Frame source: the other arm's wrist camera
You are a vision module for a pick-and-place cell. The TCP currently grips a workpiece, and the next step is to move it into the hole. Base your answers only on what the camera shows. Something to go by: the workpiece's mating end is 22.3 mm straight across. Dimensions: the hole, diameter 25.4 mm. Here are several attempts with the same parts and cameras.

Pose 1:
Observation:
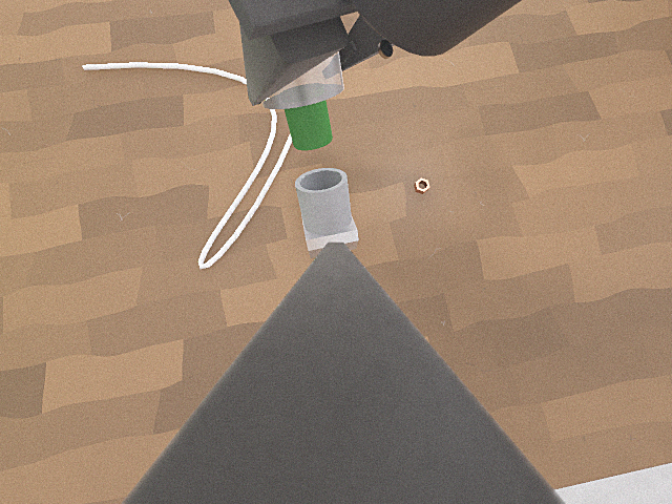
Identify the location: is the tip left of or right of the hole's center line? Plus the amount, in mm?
Left, 1 mm
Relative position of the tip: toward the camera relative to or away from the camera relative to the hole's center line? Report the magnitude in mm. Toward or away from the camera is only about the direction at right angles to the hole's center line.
Toward, 2 mm
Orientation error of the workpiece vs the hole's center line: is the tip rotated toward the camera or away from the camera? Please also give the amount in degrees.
Toward, 1°
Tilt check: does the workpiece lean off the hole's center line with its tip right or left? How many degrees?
Right, 3°
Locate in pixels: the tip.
(313, 142)
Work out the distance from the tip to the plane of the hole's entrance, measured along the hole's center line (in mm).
24 mm

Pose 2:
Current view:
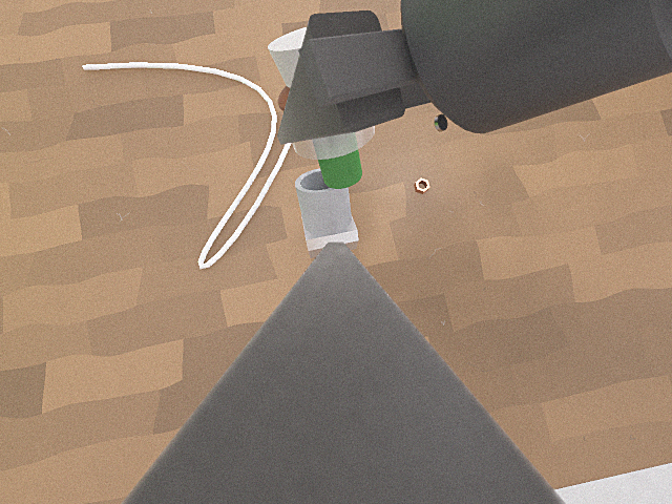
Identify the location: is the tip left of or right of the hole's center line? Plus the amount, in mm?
Right, 13 mm
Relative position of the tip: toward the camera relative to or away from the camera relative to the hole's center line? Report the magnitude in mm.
Toward, 13 mm
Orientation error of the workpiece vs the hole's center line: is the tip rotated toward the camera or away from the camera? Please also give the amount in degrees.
Away, 5°
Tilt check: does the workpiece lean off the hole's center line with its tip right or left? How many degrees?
Right, 6°
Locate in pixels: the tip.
(343, 177)
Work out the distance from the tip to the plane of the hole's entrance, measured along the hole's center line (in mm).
6 mm

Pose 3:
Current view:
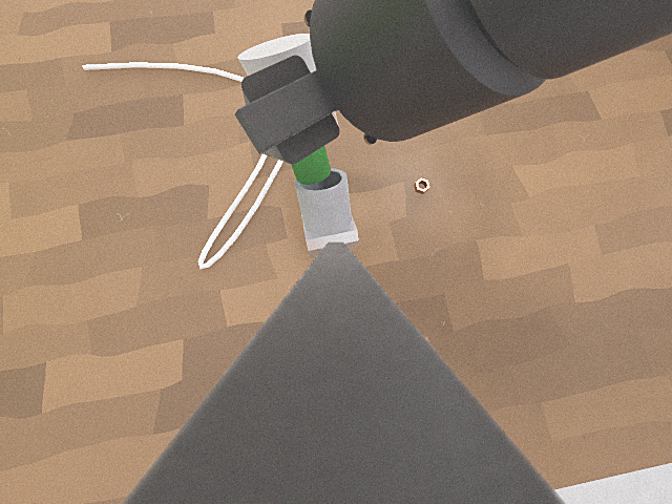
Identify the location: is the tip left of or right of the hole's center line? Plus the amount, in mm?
Left, 4 mm
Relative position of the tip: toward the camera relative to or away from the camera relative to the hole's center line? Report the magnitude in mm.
Away, 5 mm
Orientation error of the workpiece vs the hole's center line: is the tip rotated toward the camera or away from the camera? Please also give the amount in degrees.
Away, 3°
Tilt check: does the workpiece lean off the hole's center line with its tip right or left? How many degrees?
Right, 6°
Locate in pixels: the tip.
(313, 174)
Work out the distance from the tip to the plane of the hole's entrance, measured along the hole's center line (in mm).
1 mm

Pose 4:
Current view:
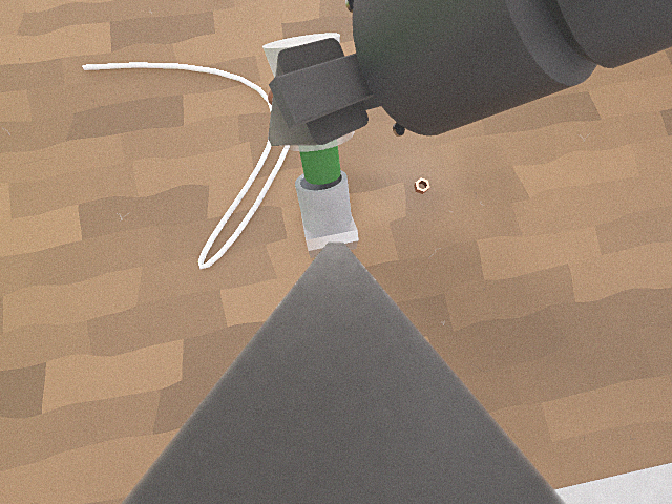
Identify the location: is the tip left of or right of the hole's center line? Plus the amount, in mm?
Right, 2 mm
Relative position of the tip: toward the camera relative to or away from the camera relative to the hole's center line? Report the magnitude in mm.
Away, 1 mm
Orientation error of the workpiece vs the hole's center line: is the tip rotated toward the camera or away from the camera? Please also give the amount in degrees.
0°
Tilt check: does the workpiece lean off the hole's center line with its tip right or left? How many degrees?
0°
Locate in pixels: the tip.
(323, 176)
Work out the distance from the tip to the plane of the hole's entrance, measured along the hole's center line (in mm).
1 mm

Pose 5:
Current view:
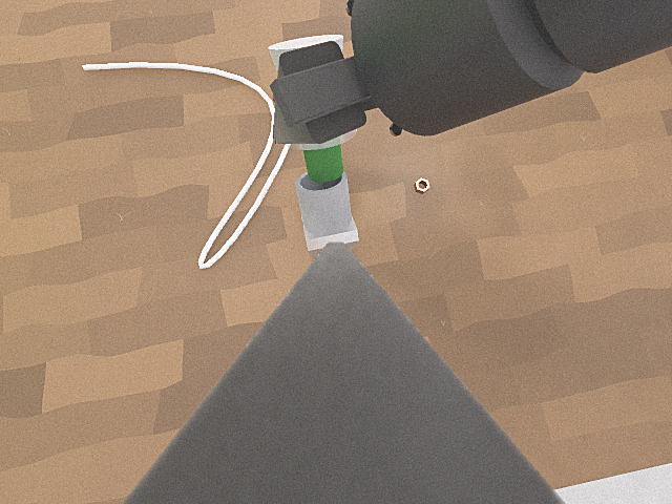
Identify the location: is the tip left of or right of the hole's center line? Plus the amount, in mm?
Right, 4 mm
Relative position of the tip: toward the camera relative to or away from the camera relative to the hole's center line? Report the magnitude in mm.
Away, 6 mm
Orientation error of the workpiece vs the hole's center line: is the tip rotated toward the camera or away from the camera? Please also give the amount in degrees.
0°
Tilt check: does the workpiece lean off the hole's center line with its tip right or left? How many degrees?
0°
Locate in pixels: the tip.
(325, 174)
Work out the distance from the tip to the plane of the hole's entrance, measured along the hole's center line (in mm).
0 mm

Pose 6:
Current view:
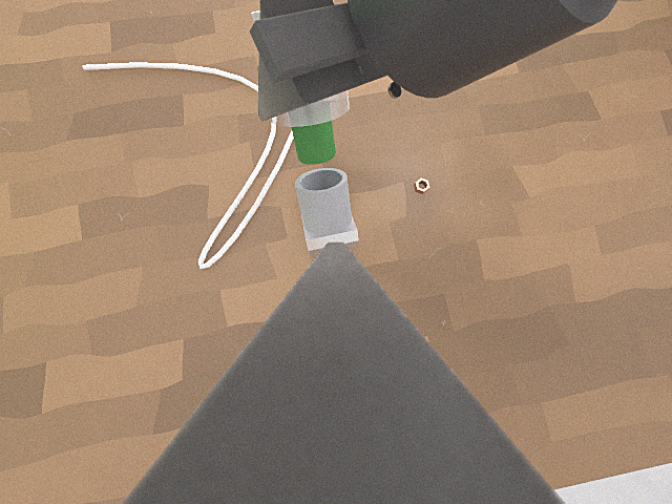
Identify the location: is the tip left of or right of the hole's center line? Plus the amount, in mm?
0 mm
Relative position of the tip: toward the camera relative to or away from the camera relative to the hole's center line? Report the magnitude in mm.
0 mm
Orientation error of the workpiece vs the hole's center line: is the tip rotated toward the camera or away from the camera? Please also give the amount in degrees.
0°
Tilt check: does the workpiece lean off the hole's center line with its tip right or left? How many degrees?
0°
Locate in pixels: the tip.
(317, 156)
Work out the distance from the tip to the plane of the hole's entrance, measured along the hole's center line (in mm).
15 mm
